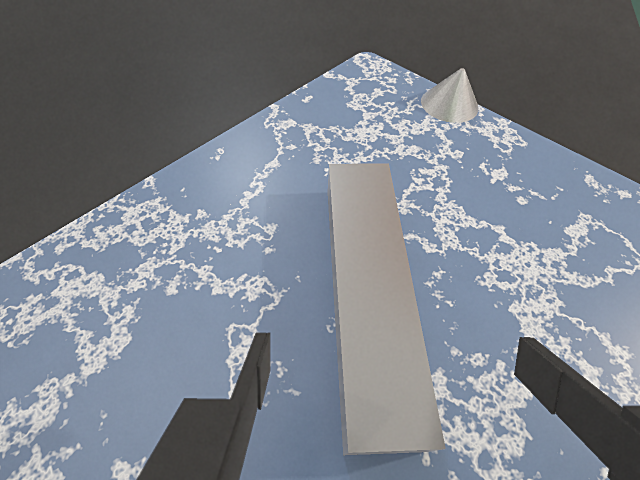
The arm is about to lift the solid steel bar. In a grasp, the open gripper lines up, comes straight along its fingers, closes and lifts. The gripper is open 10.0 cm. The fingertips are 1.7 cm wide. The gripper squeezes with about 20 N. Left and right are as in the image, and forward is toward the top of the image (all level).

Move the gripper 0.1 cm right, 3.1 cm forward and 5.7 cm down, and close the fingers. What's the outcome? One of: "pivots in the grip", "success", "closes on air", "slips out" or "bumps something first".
pivots in the grip

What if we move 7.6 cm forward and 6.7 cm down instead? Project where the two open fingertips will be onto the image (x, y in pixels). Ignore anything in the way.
(289, 267) and (434, 270)

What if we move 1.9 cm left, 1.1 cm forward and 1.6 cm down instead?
(235, 336) and (451, 340)
